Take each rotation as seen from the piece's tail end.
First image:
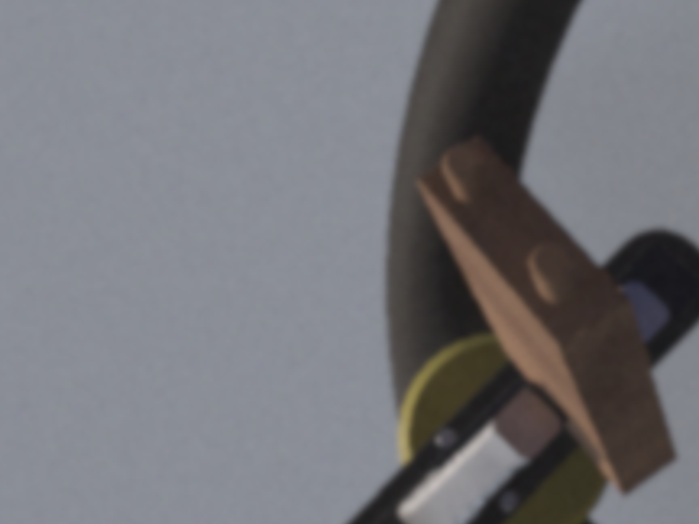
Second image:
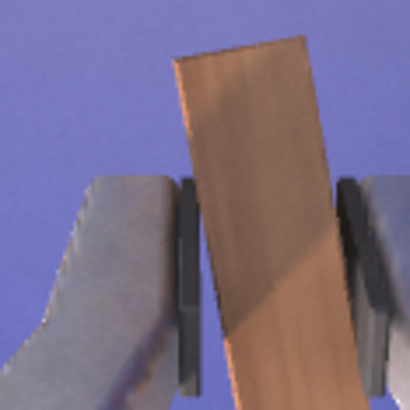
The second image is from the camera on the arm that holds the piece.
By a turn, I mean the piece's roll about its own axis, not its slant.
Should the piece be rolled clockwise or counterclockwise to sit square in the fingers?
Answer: clockwise

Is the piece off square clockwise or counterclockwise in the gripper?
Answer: counterclockwise
